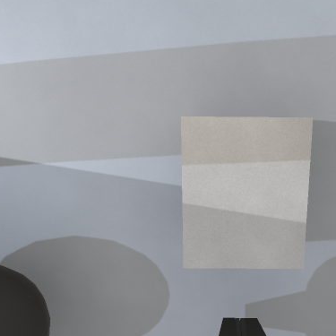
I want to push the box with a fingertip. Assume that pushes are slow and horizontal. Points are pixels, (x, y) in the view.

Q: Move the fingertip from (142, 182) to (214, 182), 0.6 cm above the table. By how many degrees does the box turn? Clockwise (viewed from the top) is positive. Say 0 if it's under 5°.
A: 0
